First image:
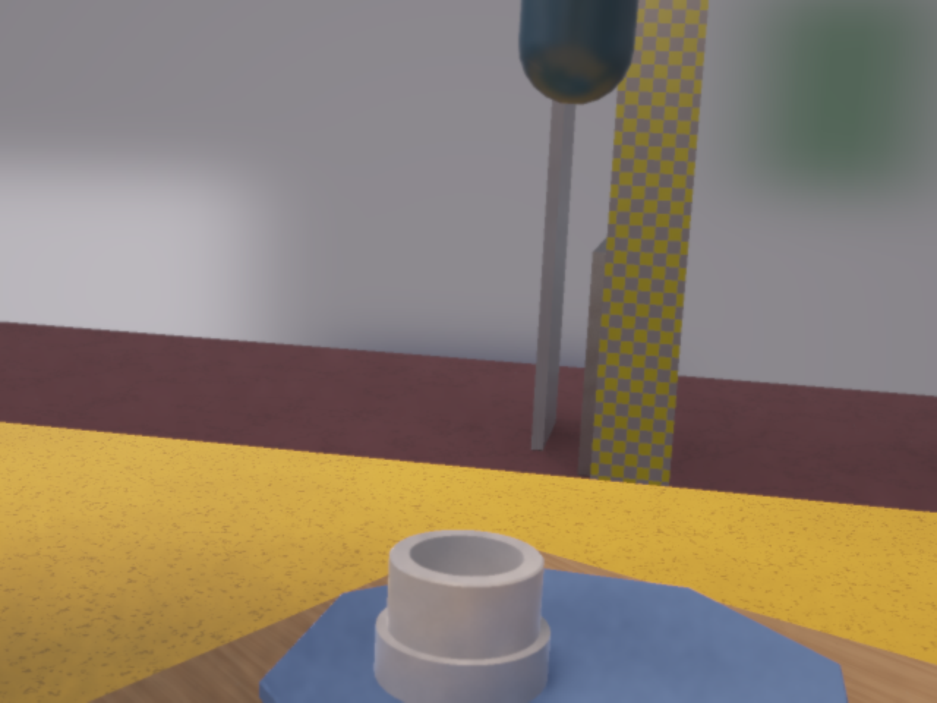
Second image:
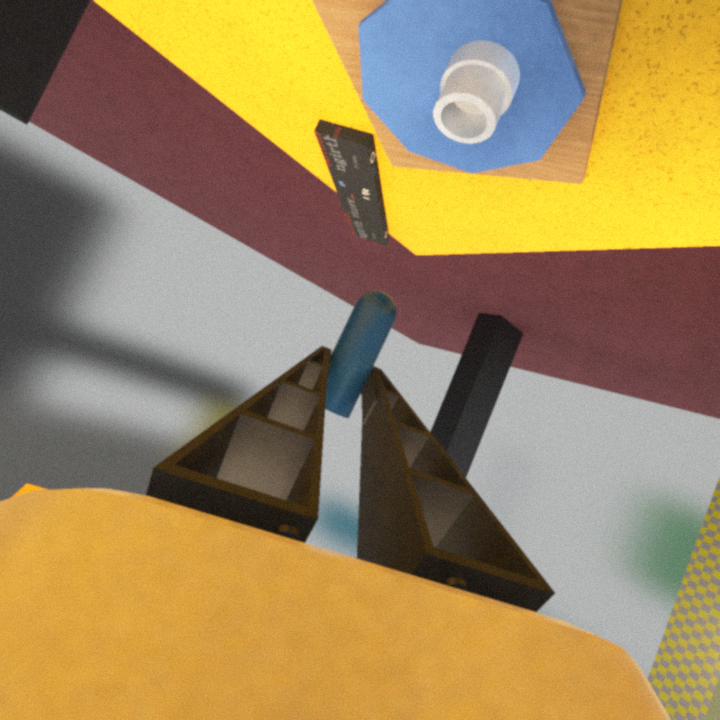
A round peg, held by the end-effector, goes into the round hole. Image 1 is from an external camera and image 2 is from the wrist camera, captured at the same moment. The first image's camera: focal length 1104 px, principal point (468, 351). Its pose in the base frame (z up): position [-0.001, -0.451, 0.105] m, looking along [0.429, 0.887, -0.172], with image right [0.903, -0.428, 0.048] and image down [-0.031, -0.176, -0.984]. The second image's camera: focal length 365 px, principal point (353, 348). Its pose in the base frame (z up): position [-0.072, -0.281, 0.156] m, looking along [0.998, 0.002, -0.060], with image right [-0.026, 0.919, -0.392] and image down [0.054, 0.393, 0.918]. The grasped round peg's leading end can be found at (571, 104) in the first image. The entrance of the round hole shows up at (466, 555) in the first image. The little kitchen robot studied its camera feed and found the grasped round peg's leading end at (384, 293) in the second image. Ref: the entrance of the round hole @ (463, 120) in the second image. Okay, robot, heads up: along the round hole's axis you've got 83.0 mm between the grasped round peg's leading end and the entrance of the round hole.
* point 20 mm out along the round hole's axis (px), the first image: (472, 450)
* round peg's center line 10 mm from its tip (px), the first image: (576, 45)
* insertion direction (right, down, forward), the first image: [-0.05, 0.98, 0.17]
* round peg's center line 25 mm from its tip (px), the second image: (361, 340)
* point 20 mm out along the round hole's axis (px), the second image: (446, 160)
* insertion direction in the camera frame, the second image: [0.39, -0.92, 0.06]
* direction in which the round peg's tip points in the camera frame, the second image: [0.43, -0.90, 0.07]
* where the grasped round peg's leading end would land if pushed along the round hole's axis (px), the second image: (449, 140)
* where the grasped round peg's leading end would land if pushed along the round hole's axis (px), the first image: (543, 549)

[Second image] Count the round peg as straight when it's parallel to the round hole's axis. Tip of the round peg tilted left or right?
Right

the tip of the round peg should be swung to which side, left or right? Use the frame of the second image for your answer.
left

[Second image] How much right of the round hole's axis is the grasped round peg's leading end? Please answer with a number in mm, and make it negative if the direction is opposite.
-2.4

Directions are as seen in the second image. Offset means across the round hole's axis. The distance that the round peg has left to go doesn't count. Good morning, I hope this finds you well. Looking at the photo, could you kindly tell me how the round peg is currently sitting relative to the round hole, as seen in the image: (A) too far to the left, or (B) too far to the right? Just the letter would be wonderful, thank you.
A

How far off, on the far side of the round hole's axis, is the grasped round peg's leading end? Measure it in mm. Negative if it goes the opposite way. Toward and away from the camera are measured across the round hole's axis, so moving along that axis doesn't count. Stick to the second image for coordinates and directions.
+15.2

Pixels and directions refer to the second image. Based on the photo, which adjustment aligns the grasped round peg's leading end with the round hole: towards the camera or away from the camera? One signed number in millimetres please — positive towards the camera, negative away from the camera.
+15.2
